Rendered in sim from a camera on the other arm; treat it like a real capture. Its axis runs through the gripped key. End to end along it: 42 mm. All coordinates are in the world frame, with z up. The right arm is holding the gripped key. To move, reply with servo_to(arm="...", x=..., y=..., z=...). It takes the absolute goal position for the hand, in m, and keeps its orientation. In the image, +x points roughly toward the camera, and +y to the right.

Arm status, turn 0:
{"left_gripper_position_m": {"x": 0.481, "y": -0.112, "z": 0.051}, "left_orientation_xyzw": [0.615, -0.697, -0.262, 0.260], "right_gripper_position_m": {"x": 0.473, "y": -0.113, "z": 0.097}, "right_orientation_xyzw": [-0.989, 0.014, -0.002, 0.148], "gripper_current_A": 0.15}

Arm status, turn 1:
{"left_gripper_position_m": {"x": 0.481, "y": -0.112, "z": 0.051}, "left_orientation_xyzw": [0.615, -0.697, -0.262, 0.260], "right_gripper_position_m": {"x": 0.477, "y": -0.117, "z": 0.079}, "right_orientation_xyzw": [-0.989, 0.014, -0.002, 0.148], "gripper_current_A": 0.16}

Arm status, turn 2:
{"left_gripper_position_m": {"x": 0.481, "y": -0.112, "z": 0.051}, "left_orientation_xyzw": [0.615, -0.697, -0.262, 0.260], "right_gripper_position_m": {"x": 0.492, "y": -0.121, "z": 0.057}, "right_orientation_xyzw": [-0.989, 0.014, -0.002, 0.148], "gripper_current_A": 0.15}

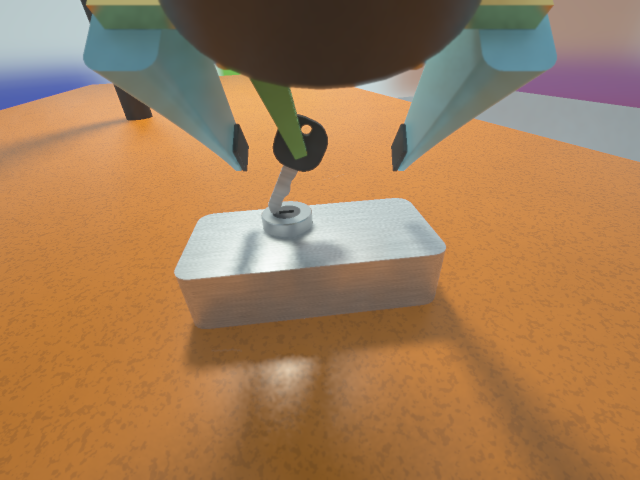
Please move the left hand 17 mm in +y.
servo_to(arm="left", x=0.481, y=-0.095, z=0.051)
